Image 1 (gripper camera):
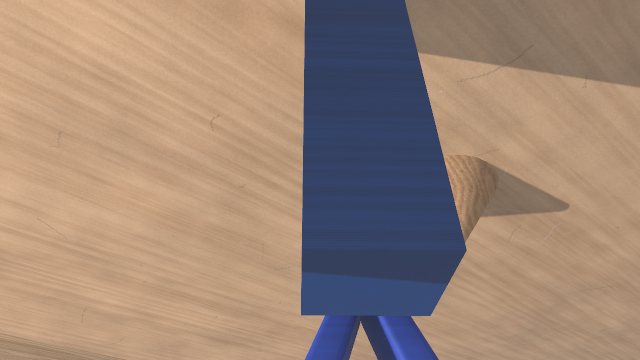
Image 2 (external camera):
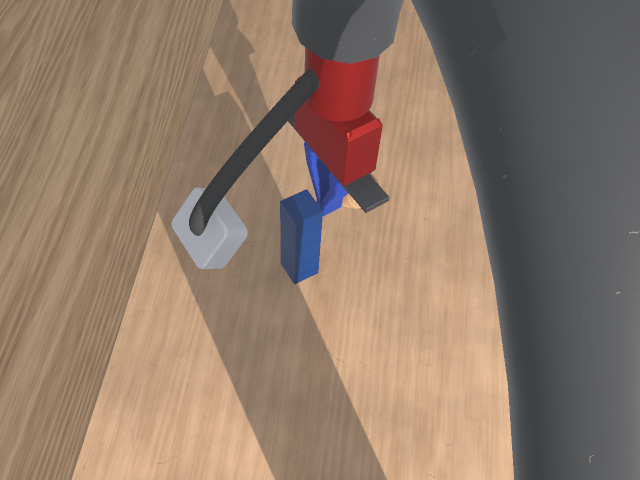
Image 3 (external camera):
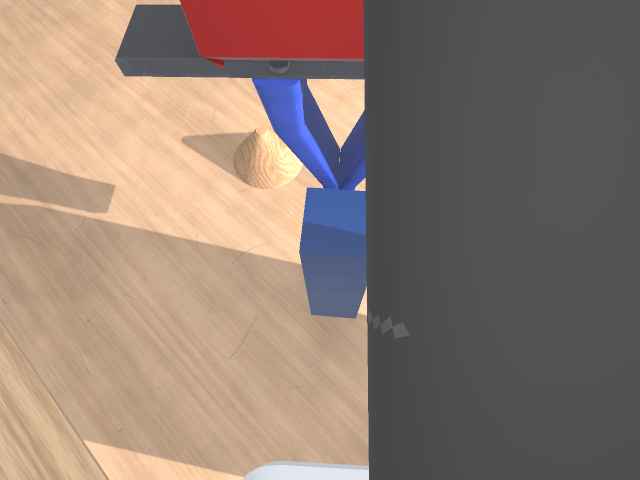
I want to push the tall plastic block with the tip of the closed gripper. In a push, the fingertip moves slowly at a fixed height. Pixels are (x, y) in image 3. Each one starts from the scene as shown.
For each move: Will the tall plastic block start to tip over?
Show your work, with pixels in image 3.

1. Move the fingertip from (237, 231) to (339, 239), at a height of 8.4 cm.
Center of mass: (336, 267)
The push is 8.4 cm up, and the edge of the base is 1.3 cm past the center of mass.
Tipping takes table friction over about 0.2, and most tables have more.
Answer: Yes.

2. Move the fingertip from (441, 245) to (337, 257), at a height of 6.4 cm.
Center of mass: (336, 267)
The push is 6.4 cm up, and the edge of the base is 1.4 cm past the center of mass.
Tipping takes table friction over about 0.2, and most tables have more.
Answer: Yes.
